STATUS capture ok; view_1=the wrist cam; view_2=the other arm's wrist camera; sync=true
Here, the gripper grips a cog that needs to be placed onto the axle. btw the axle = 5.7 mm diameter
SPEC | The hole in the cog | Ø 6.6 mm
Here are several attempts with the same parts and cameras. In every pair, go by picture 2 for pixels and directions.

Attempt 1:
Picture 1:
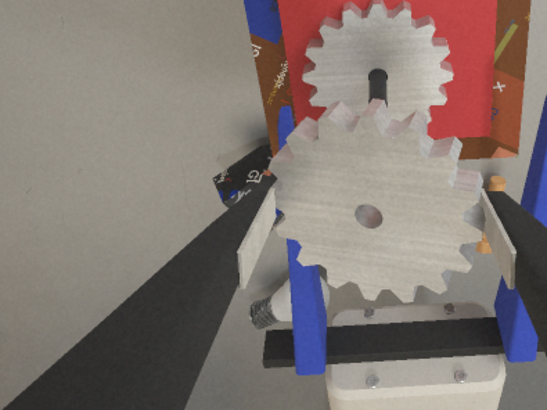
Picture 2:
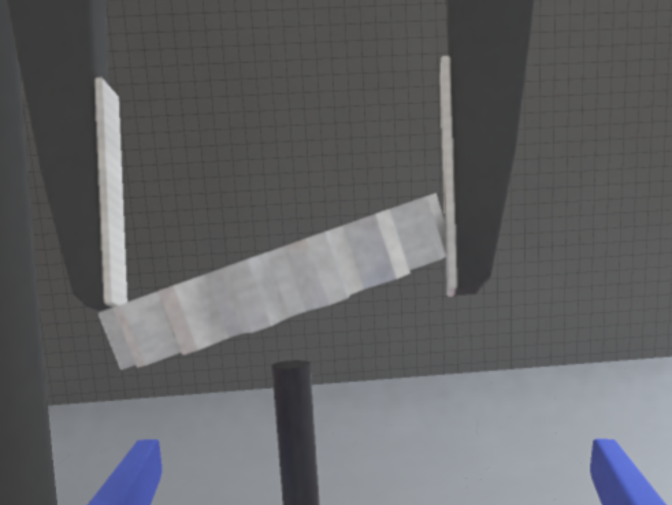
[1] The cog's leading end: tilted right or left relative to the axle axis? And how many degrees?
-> right, 16 degrees
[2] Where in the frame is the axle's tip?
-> x=290, y=364
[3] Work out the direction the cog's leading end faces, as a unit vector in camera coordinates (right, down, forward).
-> [0.33, 0.92, 0.23]

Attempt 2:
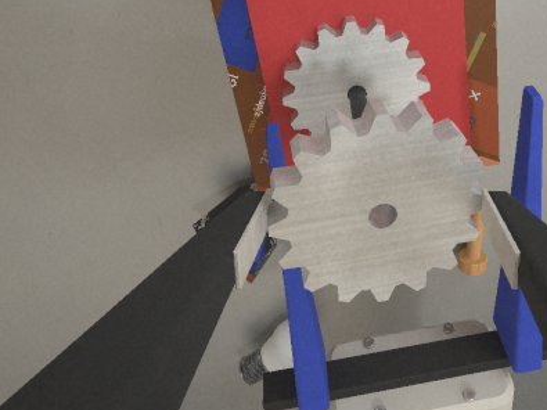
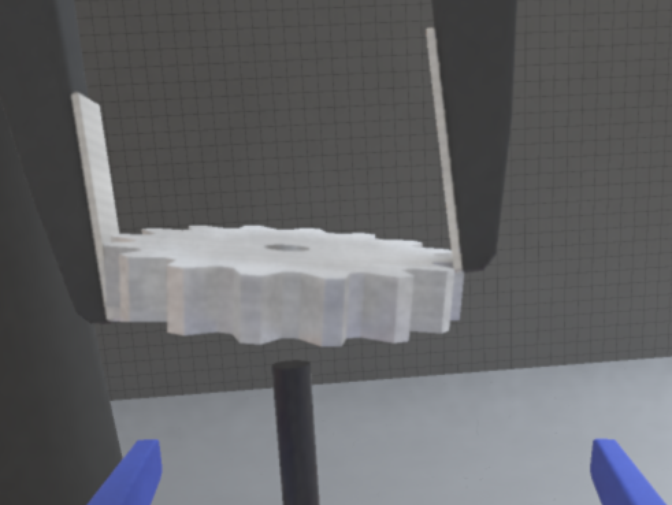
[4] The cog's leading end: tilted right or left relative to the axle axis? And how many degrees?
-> left, 6 degrees
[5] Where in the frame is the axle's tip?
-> x=290, y=364
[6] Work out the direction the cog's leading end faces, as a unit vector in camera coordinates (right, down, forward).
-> [-0.06, 0.94, 0.35]

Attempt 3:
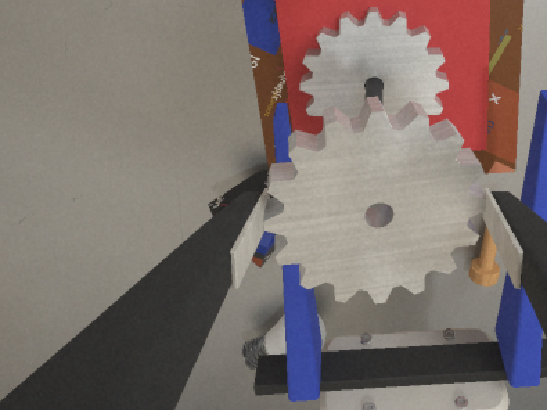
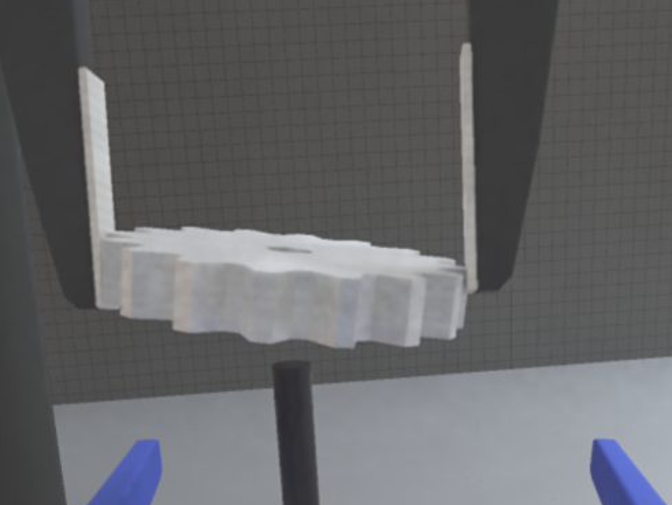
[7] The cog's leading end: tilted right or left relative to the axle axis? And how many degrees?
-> left, 8 degrees
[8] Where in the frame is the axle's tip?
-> x=290, y=364
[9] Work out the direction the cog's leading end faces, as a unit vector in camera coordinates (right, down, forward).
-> [-0.10, 0.94, 0.32]

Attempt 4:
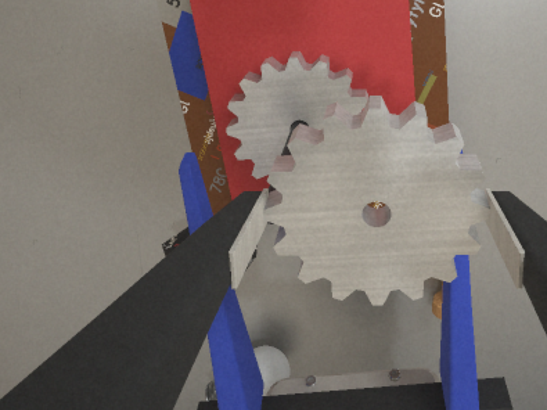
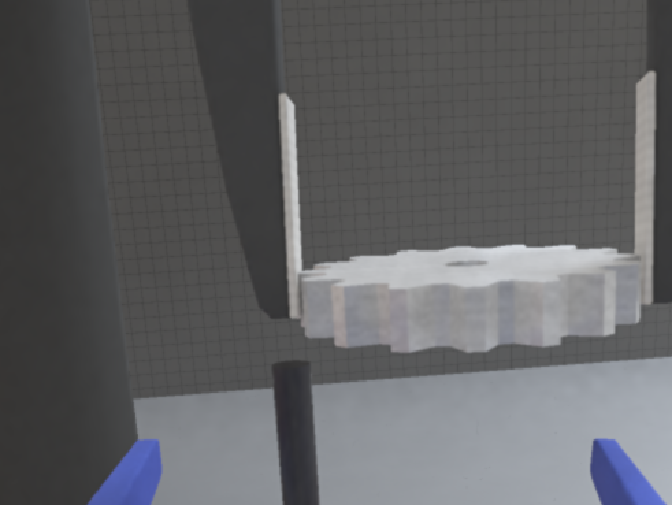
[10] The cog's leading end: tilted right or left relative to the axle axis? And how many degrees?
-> 0 degrees
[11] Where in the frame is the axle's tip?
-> x=290, y=364
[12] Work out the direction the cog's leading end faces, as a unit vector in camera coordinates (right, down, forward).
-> [0.06, 0.95, 0.31]
